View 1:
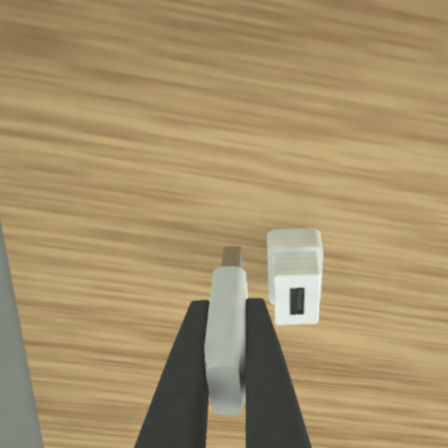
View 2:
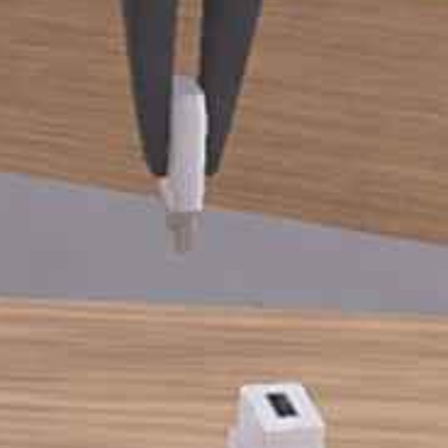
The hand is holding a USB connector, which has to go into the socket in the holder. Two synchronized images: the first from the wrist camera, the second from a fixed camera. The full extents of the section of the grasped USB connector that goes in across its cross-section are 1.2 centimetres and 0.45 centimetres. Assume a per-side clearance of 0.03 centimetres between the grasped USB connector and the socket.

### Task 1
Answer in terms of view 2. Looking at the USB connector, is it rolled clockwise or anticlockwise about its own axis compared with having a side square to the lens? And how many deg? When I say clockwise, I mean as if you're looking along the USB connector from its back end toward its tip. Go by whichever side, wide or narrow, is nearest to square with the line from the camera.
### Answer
13° anticlockwise
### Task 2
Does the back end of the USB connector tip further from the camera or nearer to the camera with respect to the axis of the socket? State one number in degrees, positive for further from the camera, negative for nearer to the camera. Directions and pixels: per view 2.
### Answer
0
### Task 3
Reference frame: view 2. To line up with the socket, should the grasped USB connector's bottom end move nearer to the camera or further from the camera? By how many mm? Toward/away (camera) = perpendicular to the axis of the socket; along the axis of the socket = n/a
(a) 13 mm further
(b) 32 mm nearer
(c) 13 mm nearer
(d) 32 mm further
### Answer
b
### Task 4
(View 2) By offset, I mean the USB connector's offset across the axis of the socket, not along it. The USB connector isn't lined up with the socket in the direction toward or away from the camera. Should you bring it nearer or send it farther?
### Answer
Nearer
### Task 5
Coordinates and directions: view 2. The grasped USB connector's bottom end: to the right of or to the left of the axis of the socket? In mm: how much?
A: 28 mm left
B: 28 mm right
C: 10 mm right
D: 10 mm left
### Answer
A
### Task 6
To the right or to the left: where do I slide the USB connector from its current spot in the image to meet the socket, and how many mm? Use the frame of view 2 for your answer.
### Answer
To the right, 28 mm
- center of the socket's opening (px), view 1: (297, 301)
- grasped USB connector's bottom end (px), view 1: (233, 264)
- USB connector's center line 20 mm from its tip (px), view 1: (230, 318)
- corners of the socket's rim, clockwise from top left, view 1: (289, 288), (304, 287), (304, 314), (289, 314)
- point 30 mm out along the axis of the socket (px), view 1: (302, 367)
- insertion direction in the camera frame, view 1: [-0.01, -0.70, 0.71]
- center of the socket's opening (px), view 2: (281, 405)
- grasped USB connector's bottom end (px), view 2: (178, 243)
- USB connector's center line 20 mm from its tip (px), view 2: (181, 168)
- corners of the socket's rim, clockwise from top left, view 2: (265, 393), (284, 392), (298, 416), (278, 417)
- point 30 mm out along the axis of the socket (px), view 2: (291, 292)
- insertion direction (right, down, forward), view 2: [-0.03, 0.90, 0.43]
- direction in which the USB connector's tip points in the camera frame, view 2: [-0.02, 0.90, 0.43]
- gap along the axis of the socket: 27 mm
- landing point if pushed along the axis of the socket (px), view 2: (173, 340)
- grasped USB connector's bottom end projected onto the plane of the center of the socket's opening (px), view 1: (236, 207)
